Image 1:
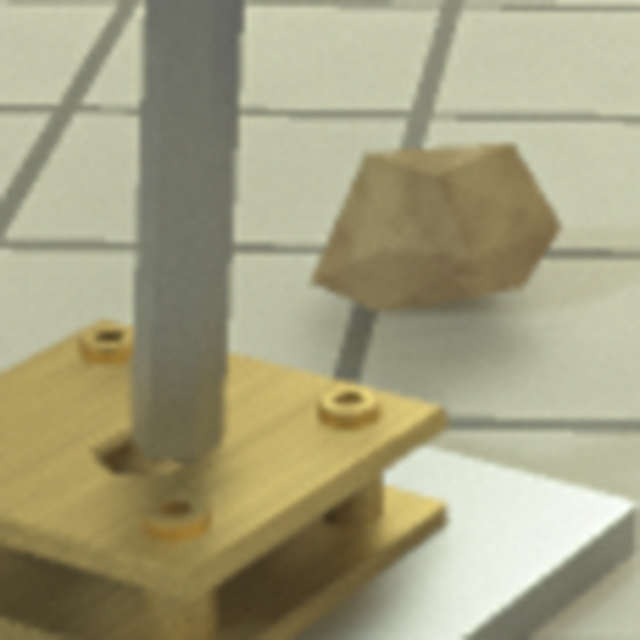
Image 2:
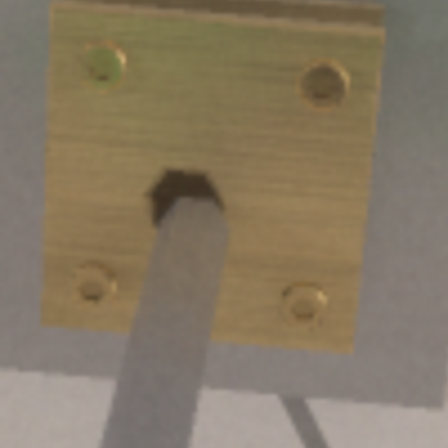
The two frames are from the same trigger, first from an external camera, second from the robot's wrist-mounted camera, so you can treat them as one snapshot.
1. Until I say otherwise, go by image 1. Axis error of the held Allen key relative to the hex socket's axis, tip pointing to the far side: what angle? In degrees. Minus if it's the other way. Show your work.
If it were straight, the held Allen key would be seen about 64° from end-on
It's seen about 59° from end-on
Its tail end leans 64 - 59 = 5° to the near side, so its tip points to the far side
=> 5

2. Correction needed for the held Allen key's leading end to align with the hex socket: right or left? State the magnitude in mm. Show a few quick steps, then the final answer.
Tip at (176, 444), hex socket at (145, 451)
Gap along the axis ≈ 0.5 mm
Pushed straight in, it lands at (176, 449)
Its miss has a component of 30.7 px right
Scale that way ≈ 13.27 px/mm
Offset = 30.7 / 13.27 = 2.3 mm
=> left, 2.3 mm

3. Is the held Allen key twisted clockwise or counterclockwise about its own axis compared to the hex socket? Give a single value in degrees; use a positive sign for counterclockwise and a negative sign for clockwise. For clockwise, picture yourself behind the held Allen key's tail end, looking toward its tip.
0

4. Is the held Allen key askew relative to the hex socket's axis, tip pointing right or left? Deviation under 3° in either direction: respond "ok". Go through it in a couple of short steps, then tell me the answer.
Tip at (176, 444)
30 mm back along its center line: (190, 90)
If it were straight, that would be at (154, 78)
The difference has a component of 34.7 px right
At about 13.96 px/mm, that's 34.7 / 13.96 = 2.5 mm
Its tail end leans asin(2.5 / 30) = 5° that way, so its tip points left
=> left
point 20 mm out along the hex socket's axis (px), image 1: (130, 211)
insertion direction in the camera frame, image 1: [-0.02, 0.92, 0.38]
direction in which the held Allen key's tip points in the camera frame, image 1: [-0.12, 0.89, 0.44]
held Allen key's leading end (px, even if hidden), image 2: (195, 223)
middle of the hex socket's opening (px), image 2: (183, 203)
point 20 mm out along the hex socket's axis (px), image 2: (161, 285)
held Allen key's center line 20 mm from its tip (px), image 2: (171, 331)
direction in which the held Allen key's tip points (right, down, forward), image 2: [0.09, -0.44, 0.89]
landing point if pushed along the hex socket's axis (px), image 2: (195, 221)

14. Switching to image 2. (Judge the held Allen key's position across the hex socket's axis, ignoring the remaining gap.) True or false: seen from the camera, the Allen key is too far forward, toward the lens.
False

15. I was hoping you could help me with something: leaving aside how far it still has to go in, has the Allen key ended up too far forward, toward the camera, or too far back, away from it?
back
